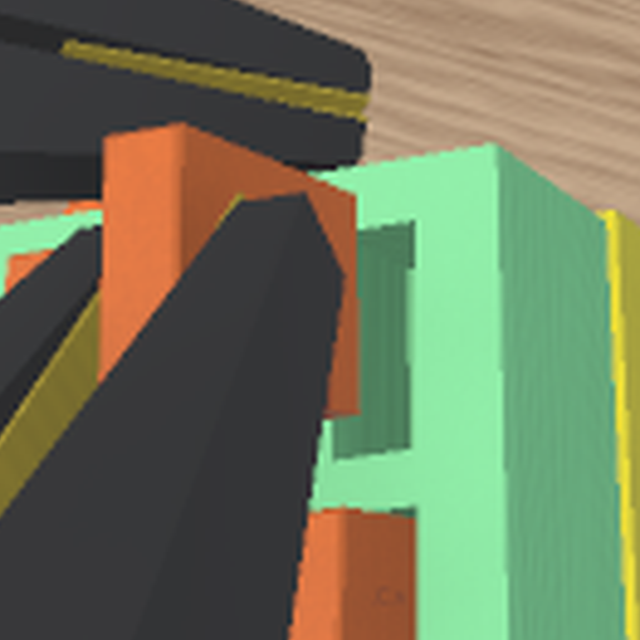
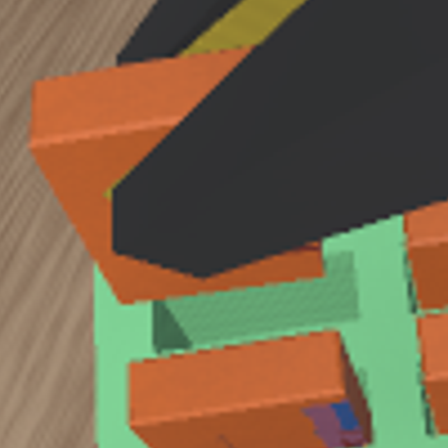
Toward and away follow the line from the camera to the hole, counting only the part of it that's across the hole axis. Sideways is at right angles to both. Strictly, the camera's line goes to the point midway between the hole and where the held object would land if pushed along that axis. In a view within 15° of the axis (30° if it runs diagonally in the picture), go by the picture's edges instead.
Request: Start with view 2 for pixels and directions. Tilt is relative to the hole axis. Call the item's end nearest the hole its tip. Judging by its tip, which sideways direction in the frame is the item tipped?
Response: Left
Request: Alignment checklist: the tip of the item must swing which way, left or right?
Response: right
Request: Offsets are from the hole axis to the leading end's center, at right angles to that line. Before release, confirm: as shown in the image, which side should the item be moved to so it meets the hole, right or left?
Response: Right
